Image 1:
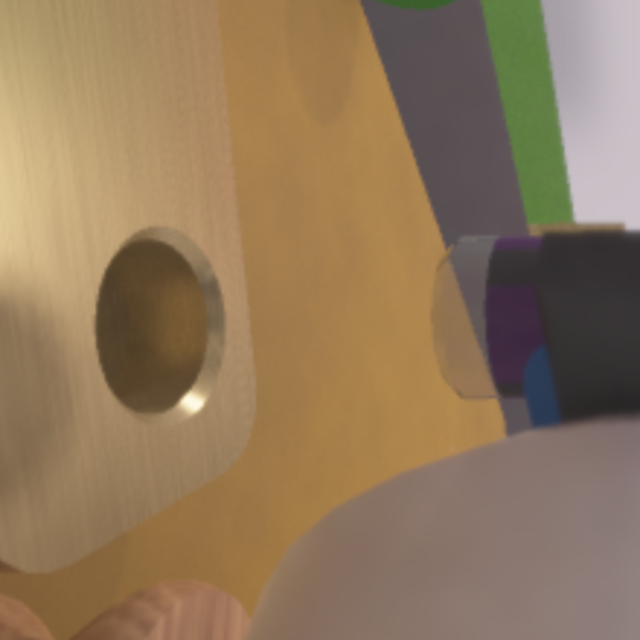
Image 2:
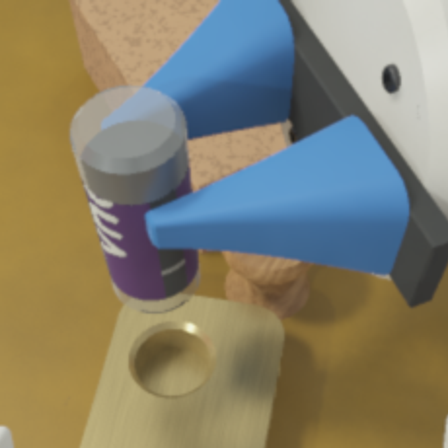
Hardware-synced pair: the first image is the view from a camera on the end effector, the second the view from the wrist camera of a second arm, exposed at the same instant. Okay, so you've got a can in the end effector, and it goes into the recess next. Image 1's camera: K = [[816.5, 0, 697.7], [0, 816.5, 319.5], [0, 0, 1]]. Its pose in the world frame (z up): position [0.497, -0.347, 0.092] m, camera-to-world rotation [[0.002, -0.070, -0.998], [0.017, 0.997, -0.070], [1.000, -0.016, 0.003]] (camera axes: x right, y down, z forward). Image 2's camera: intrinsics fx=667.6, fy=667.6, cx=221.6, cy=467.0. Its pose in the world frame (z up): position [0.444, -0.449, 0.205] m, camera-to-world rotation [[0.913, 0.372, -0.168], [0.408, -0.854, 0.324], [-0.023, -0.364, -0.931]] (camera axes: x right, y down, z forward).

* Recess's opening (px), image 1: (168, 326)
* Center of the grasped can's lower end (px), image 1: (452, 319)
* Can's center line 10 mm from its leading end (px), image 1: (522, 317)
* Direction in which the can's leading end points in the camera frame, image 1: [-1.00, 0.02, -0.01]
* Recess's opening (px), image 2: (172, 358)
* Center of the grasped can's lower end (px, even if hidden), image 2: (157, 281)
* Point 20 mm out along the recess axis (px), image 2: (166, 323)
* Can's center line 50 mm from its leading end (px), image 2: (127, 123)
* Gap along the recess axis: 40.7 mm
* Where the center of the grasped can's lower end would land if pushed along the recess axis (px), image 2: (171, 359)
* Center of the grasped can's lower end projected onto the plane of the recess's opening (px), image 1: (168, 323)
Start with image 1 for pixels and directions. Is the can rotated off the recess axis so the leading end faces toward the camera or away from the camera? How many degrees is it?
0°
